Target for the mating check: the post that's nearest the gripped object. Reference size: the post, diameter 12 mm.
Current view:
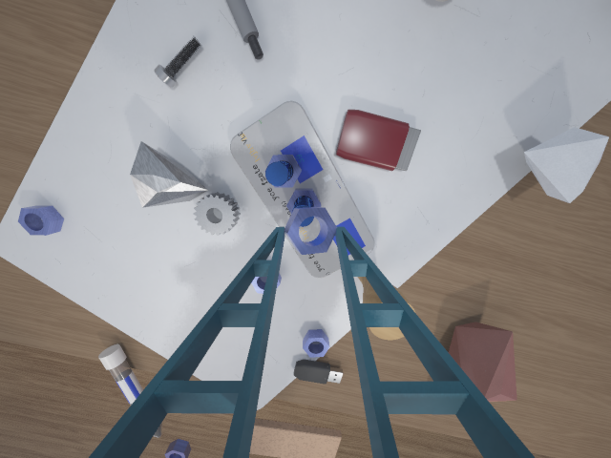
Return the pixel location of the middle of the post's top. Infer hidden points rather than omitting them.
(302, 216)
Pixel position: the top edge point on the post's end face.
(302, 205)
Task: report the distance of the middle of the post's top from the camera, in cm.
12.2 cm
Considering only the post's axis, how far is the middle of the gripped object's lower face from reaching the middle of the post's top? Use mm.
Hard to tell from nearly end-on: roughly 11 to 24 mm. A look from the side would help.
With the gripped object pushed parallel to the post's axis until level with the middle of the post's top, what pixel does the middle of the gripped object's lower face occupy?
(307, 220)
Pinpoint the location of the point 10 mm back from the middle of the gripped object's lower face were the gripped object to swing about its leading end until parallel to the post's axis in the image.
(306, 235)
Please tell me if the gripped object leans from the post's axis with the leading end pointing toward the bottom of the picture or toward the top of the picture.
Down
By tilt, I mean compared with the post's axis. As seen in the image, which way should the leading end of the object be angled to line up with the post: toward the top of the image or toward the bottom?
top
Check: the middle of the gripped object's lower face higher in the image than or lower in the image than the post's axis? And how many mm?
Lower, 2 mm
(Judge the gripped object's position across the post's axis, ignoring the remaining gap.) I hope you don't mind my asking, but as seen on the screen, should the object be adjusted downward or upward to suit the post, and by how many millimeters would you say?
Upward, 2 mm
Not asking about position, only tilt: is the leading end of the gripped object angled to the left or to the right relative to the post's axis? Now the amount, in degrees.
Left, 16°
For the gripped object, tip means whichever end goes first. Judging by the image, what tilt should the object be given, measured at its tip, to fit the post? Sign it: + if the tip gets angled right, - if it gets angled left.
16°
